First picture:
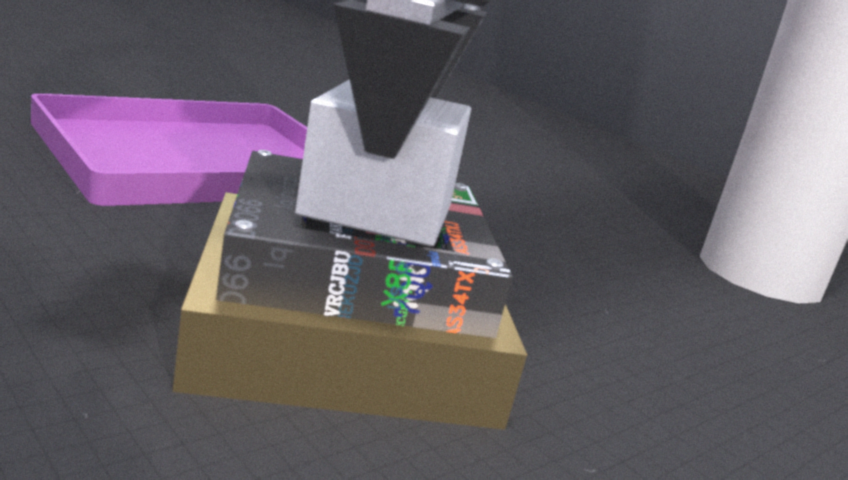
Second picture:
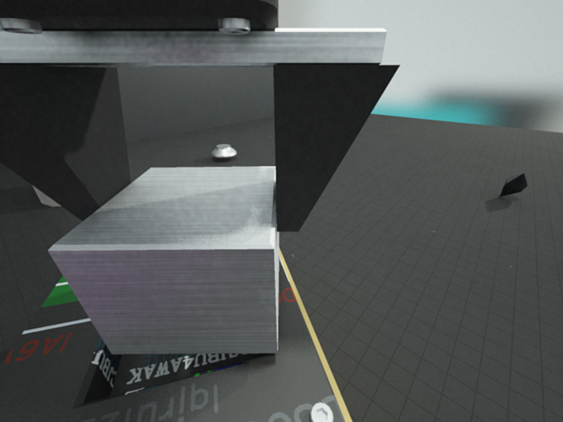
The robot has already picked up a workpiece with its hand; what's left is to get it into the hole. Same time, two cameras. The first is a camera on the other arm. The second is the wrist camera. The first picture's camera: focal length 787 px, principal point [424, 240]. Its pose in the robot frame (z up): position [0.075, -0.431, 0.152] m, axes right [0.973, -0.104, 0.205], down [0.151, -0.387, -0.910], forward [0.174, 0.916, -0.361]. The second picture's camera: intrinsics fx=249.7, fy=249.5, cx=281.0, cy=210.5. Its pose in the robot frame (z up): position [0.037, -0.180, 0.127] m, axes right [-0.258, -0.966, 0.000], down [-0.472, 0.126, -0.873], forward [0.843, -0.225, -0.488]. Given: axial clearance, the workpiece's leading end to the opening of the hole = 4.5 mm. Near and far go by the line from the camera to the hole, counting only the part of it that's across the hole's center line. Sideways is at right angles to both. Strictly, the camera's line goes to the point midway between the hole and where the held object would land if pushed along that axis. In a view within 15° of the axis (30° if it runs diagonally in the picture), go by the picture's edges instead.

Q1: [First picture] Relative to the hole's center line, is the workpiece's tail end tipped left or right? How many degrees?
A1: Left, 1°
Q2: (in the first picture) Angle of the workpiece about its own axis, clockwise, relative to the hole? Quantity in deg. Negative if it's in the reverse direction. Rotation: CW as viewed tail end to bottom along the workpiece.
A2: +15
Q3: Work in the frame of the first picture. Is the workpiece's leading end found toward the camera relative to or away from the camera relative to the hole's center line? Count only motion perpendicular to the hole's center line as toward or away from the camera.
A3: Toward
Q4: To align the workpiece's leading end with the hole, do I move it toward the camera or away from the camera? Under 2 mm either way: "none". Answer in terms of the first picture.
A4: Away
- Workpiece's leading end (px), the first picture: [378, 210]
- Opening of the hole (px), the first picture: [375, 212]
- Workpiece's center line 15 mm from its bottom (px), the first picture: [385, 169]
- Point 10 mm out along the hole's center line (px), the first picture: [380, 186]
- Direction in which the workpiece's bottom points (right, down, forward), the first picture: [-0.19, 0.92, 0.35]
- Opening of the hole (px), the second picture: [187, 304]
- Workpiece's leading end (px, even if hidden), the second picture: [214, 290]
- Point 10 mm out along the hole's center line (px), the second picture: [182, 284]
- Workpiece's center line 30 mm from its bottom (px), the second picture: [199, 220]
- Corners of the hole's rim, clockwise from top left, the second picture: [129, 270], [246, 251], [269, 352], [80, 400]
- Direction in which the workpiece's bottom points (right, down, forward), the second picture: [0.01, 0.86, 0.50]
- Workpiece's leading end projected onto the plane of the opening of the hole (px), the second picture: [215, 299]
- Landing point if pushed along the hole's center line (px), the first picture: [375, 222]
